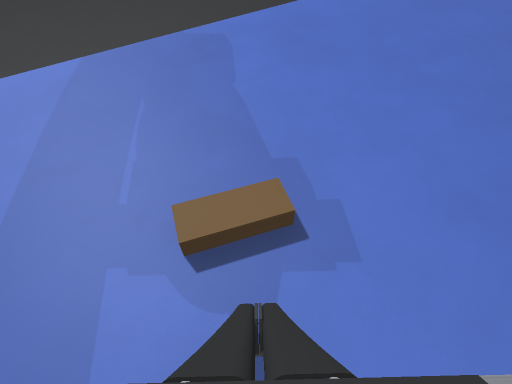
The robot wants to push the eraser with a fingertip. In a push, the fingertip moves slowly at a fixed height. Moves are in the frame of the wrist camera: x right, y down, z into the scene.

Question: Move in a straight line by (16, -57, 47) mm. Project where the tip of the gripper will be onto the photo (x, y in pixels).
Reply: (286, 186)

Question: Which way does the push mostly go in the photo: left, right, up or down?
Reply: up

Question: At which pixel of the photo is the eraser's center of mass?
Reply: (233, 214)

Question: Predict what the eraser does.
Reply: It slides, and turns counterclockwise by about 35° (seen from above).

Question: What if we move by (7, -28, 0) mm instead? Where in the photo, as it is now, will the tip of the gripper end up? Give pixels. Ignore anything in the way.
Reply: (275, 254)

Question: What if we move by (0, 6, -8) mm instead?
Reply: (258, 343)
